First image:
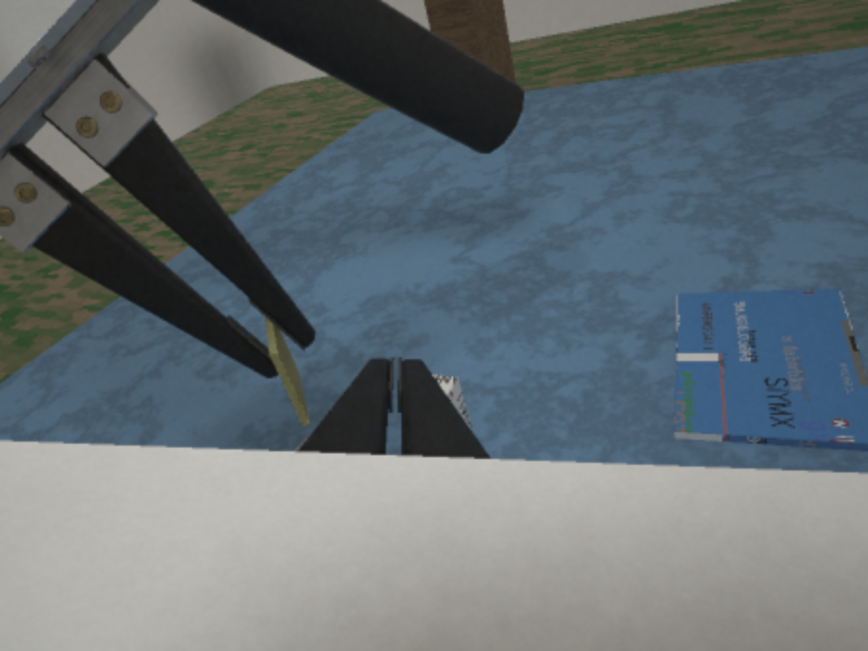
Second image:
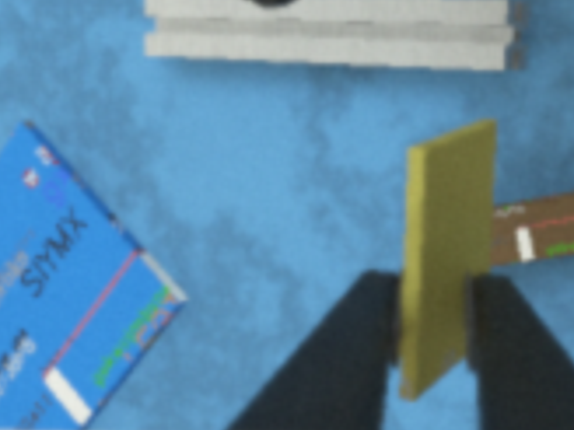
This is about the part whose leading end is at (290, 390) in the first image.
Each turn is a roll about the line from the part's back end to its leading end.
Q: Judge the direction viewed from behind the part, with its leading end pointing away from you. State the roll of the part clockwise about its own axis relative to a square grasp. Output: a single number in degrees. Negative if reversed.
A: -23

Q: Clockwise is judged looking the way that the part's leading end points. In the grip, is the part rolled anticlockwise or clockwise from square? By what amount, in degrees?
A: 23 deg anticlockwise

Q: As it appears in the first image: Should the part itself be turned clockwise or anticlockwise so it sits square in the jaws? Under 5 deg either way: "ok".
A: Anticlockwise

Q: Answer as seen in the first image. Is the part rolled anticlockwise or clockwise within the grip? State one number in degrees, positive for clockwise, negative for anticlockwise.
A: +23
